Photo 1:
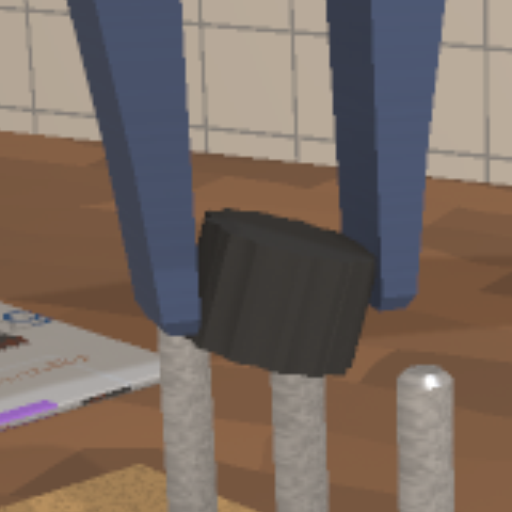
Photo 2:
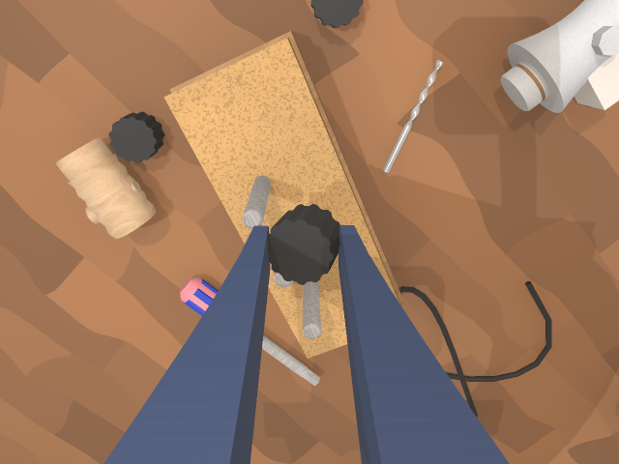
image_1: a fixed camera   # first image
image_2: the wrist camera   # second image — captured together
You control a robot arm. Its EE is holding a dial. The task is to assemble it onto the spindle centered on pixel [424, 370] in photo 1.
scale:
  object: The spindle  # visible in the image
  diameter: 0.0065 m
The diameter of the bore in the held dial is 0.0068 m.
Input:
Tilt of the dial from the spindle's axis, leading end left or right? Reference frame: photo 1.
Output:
Left
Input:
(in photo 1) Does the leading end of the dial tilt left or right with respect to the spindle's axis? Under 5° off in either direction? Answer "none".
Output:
Left
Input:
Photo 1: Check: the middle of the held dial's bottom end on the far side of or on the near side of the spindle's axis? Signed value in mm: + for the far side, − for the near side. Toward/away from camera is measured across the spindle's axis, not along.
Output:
-2.3
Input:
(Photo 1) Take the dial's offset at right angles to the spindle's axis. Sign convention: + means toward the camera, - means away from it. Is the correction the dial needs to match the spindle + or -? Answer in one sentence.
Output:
The correction is -.
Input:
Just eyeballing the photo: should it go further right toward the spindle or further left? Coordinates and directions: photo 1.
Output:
It should go further right.
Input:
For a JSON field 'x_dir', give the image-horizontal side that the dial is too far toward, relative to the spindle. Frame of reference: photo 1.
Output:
left
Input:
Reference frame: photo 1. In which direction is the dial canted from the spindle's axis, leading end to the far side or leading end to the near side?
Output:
Near side
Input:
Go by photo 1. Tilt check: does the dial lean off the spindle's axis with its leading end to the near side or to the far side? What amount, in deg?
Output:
Near side, 3.7°
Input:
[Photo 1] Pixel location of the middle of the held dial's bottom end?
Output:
(264, 347)
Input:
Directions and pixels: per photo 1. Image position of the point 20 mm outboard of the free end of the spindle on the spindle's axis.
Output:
(420, 204)
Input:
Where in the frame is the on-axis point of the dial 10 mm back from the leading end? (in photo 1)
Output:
(285, 264)
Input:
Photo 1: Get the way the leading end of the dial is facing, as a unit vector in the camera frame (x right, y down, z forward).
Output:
[-0.27, 0.95, 0.16]
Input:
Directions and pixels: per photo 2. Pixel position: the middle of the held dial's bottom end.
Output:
(310, 234)
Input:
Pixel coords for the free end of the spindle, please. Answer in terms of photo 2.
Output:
(252, 220)
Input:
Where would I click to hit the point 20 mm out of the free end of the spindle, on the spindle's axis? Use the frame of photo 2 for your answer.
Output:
(245, 248)
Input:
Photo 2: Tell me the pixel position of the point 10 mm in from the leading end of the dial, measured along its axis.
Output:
(301, 247)
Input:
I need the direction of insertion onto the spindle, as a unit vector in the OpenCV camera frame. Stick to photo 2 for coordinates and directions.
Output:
[-0.01, -0.40, 0.92]
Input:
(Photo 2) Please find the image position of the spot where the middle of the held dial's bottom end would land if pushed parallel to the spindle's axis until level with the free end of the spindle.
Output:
(310, 229)
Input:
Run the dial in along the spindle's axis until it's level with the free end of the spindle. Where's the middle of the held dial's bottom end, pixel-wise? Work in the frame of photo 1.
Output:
(266, 382)
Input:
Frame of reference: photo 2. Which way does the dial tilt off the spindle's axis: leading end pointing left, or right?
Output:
Right
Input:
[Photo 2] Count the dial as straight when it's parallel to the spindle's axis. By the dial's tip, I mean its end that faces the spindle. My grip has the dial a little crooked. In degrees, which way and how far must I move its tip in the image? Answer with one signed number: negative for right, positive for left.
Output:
16.3°
